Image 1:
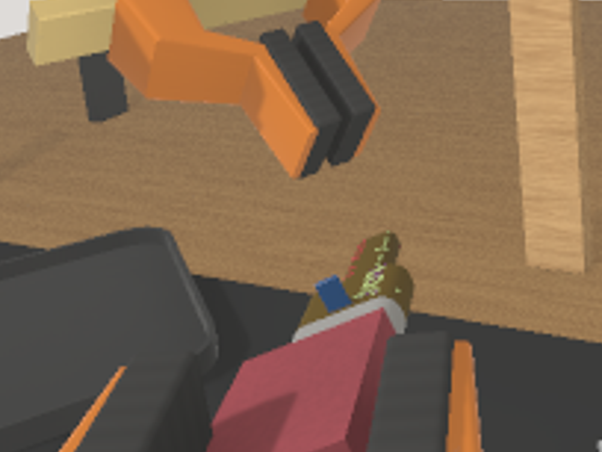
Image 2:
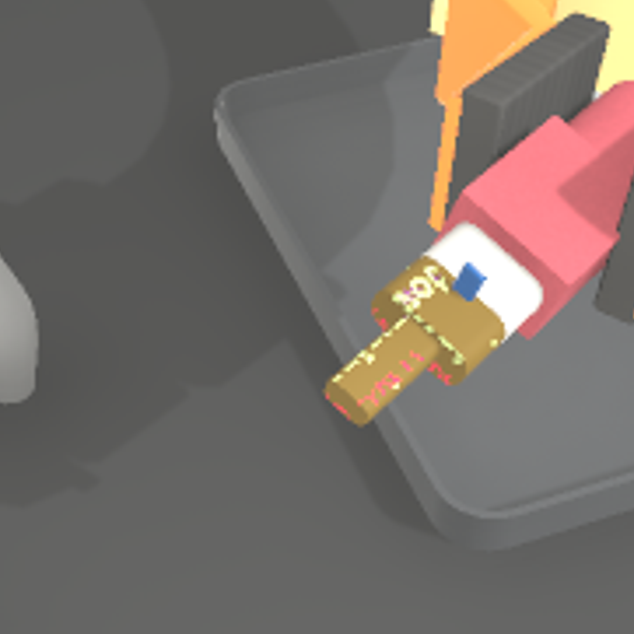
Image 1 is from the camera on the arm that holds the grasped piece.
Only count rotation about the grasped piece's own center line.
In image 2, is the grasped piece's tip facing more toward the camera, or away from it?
Toward
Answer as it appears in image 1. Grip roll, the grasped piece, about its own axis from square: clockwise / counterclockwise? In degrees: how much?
20° counterclockwise
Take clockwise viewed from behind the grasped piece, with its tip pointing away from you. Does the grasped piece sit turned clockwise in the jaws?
No
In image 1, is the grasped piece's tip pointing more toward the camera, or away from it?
Away
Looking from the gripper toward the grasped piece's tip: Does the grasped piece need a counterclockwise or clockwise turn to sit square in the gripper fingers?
Clockwise
